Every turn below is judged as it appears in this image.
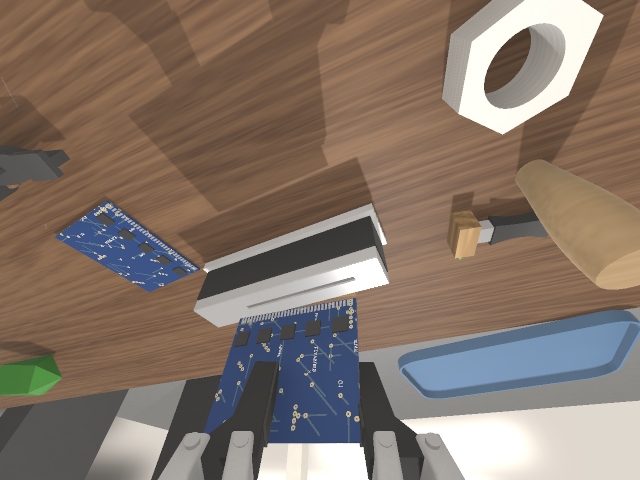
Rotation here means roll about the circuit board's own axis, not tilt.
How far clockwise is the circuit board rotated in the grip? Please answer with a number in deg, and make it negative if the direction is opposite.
-24
